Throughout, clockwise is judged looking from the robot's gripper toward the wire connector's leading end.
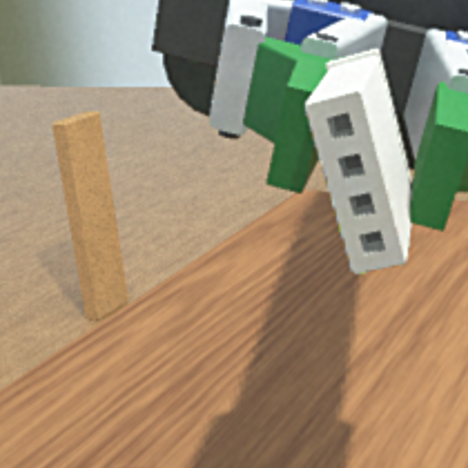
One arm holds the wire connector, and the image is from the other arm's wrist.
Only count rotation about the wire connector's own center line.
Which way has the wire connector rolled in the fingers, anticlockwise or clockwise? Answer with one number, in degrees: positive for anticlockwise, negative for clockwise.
-29
